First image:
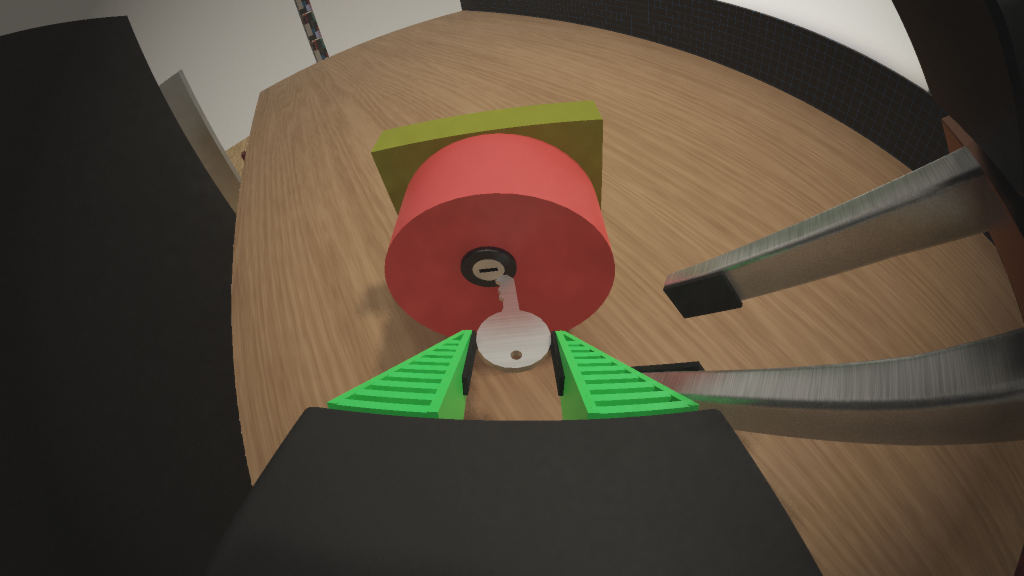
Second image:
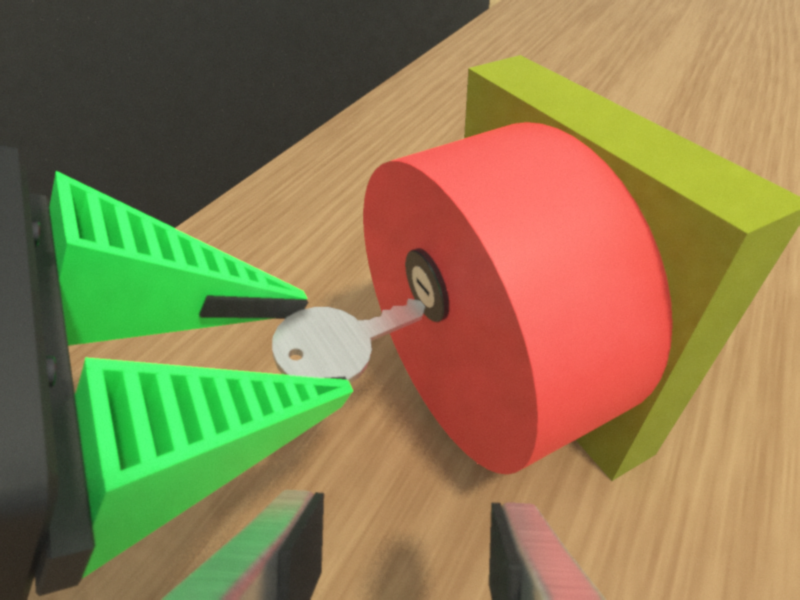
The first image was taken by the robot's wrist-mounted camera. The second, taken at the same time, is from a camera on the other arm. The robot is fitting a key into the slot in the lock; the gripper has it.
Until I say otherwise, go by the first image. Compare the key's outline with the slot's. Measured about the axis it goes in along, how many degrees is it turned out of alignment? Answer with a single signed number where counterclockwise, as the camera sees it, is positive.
-8 degrees

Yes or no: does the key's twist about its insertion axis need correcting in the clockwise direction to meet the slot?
No

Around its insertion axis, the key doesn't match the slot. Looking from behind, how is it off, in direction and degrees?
Clockwise by 8°

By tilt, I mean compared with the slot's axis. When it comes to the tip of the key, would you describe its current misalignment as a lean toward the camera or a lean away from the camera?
Away

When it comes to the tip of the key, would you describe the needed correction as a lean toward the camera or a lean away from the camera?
Toward

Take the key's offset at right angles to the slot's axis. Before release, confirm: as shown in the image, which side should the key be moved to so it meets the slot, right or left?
Left

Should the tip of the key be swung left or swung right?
It should be swung right.

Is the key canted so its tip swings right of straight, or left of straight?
Left
